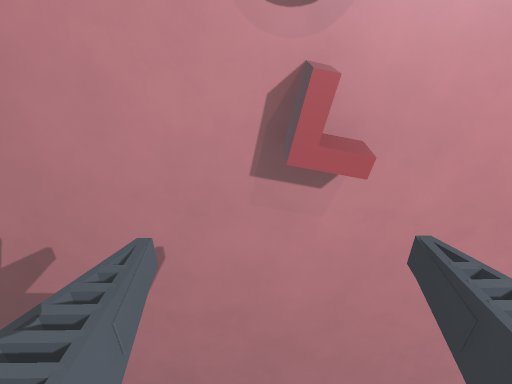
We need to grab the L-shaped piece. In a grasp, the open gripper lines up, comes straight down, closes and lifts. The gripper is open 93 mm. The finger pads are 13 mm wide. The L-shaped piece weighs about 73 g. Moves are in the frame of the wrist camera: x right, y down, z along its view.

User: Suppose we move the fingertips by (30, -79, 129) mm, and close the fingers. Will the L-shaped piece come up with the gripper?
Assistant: Yes

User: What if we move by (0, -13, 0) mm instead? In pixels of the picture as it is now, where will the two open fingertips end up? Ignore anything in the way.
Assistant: (155, 216) and (410, 214)

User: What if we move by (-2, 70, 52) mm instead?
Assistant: (183, 365) and (358, 363)

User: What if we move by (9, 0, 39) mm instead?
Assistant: (199, 236) and (390, 235)

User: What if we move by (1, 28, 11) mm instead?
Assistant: (165, 315) and (398, 313)

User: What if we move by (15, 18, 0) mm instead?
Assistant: (197, 302) and (452, 300)

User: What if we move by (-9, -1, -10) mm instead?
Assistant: (118, 256) and (397, 253)
